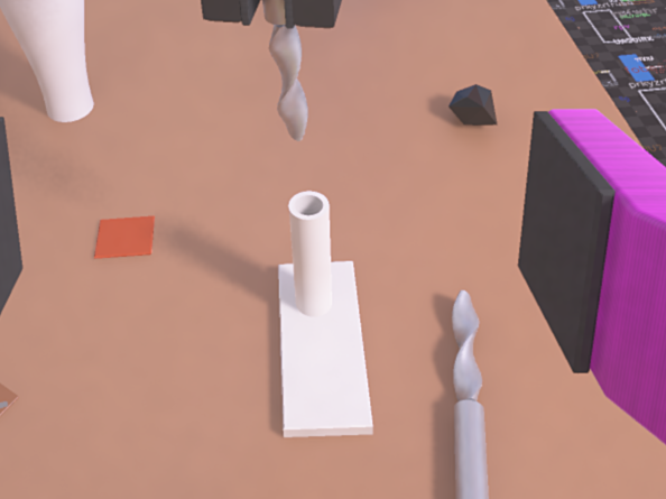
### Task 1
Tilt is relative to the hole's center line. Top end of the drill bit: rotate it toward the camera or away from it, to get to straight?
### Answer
Away

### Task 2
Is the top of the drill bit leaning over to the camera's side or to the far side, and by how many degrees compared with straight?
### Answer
To the camera's side, 4 degrees.

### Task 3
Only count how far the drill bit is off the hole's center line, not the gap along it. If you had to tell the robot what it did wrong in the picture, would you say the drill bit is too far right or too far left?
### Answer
I'd say it's too far left.

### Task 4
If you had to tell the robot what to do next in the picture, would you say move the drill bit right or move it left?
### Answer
I'd say move it right.

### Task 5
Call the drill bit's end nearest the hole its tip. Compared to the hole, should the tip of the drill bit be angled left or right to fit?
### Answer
Left.

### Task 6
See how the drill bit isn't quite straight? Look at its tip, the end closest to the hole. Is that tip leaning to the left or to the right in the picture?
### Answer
Right

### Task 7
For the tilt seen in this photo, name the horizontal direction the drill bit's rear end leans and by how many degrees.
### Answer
Left, 2°
